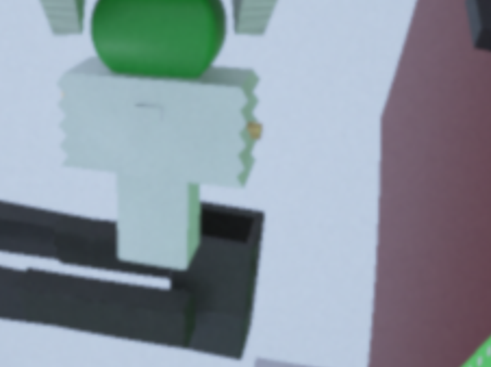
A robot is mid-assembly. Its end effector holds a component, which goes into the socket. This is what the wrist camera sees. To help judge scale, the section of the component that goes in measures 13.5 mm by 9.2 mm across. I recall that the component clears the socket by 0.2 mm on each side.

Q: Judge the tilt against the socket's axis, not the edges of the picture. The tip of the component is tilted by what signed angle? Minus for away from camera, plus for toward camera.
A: +9°

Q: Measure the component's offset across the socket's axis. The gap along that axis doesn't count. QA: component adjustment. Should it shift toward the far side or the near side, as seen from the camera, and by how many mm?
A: Far side, 12.4 mm

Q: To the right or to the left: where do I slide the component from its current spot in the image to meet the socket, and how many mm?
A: To the right, 12.0 mm

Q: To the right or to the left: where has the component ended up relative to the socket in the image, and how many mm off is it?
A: To the left, 12.0 mm

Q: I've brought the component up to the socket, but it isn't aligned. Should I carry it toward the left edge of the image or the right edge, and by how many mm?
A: The right edge, 12.0 mm
